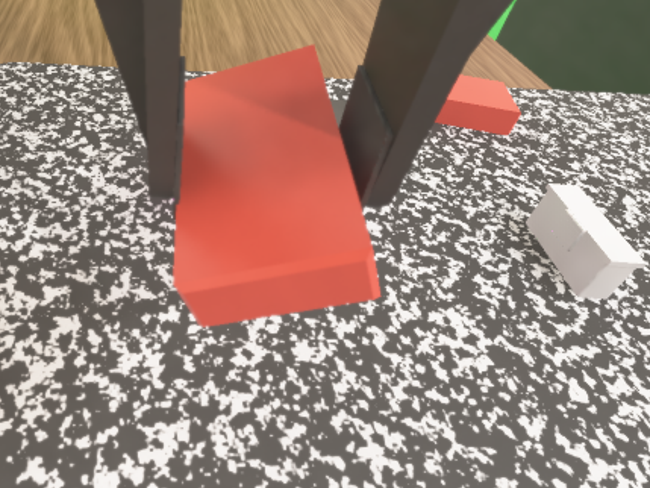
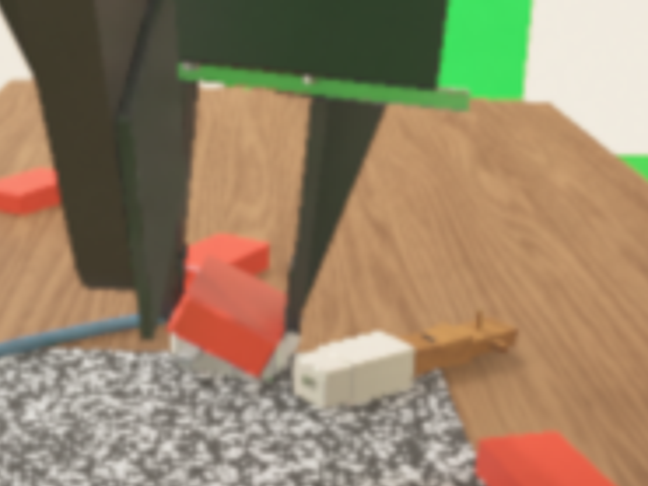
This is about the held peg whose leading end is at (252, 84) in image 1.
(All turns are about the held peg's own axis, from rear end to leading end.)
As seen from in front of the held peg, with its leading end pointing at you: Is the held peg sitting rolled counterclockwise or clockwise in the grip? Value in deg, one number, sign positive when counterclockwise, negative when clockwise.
-22
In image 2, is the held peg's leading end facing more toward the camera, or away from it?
toward
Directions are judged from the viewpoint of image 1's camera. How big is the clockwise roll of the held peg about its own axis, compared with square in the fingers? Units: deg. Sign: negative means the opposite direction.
-22
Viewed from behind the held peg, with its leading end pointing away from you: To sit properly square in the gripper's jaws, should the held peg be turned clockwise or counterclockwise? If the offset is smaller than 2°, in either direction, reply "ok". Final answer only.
clockwise
